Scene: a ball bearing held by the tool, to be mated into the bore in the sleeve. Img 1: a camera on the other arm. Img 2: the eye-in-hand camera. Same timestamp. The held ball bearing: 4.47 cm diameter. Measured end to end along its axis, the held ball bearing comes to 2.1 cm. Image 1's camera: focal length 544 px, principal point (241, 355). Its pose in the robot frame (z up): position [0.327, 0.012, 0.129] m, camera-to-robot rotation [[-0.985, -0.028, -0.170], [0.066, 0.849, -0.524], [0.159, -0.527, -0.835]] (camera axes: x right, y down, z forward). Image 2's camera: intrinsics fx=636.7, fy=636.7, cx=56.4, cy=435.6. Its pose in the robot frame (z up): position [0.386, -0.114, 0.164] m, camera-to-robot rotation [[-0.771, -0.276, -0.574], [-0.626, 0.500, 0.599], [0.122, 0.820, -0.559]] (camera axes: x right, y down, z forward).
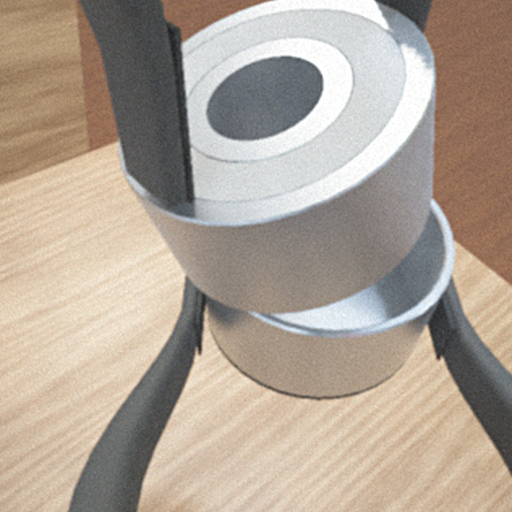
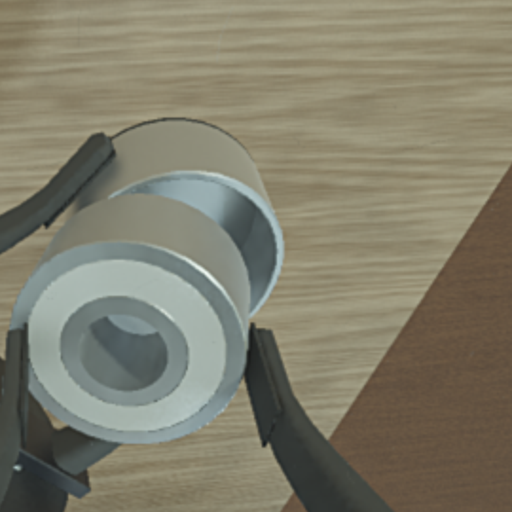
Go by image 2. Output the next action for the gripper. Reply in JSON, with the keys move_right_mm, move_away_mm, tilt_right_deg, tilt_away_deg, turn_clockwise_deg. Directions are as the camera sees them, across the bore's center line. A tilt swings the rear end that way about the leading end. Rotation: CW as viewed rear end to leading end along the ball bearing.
{"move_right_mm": 7.6, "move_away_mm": 4.0, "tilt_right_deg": 12, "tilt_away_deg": 12, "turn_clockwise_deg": 0}
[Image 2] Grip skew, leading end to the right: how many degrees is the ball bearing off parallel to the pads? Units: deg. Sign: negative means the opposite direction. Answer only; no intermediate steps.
+15
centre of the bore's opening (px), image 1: (326, 231)
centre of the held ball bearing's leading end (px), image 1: (294, 202)
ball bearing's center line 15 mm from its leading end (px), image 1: (274, 132)
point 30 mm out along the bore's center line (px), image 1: (355, 84)
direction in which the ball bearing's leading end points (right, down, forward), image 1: [0.28, 0.45, 0.85]
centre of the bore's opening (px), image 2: (172, 275)
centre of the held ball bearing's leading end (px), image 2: (140, 299)
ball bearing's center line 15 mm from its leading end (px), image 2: (128, 337)
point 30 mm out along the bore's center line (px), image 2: (190, 368)
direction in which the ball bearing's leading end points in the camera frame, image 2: [0.25, -0.64, 0.73]
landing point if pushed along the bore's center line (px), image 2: (135, 267)
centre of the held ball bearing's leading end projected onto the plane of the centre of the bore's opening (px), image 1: (288, 247)
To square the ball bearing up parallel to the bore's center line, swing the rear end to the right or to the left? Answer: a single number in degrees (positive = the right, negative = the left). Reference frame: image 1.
+16
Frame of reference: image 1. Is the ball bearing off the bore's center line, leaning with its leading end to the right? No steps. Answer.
yes
